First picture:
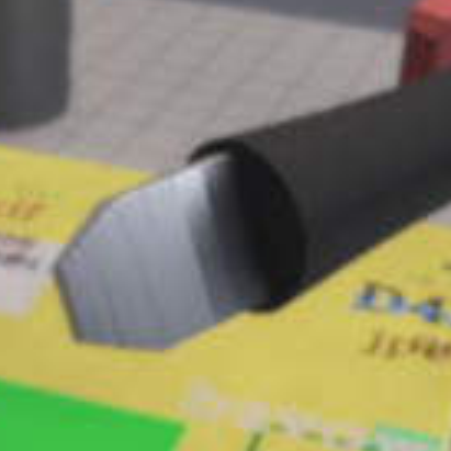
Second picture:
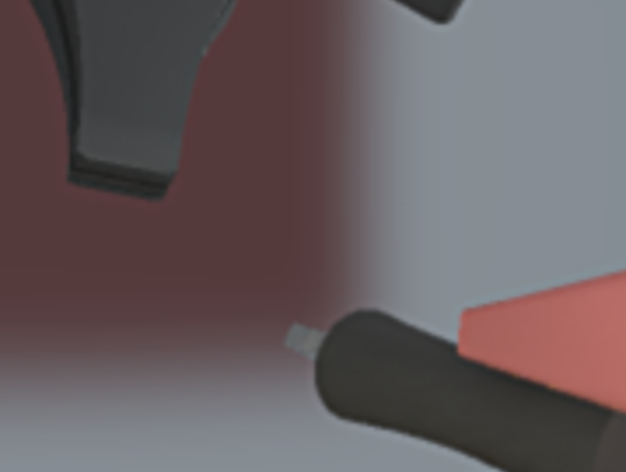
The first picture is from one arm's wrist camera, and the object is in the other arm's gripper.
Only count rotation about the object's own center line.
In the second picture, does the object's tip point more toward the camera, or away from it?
away
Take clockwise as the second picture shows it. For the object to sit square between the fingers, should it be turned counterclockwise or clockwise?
counterclockwise
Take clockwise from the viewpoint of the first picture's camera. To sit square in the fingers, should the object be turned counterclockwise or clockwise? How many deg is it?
clockwise, 27°
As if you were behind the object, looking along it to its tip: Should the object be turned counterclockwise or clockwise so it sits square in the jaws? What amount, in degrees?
counterclockwise, 27°
